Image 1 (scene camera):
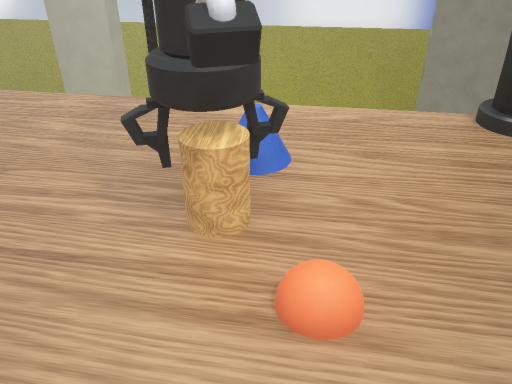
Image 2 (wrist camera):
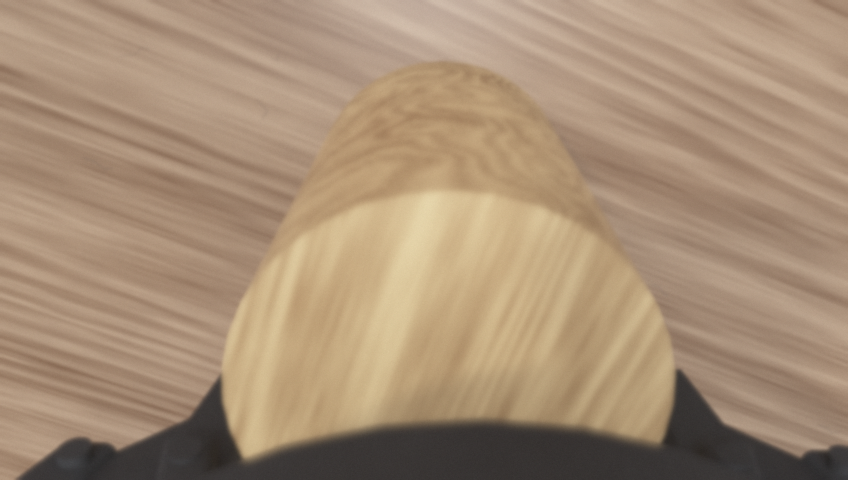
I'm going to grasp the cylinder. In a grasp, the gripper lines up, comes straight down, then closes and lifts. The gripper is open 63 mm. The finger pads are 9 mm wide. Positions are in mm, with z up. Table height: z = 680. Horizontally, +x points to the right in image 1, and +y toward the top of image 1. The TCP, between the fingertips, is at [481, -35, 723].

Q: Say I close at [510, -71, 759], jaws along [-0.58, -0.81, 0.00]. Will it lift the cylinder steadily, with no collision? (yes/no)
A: no
